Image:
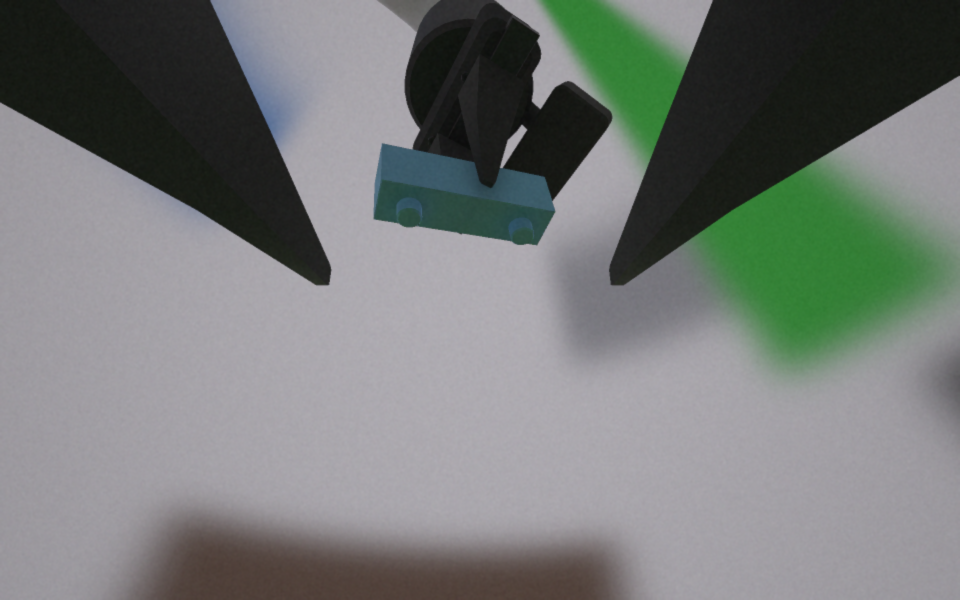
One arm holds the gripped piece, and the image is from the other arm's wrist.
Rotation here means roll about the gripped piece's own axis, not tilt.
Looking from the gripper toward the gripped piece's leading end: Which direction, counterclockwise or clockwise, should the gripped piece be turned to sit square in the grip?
counterclockwise

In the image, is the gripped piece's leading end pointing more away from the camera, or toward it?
toward
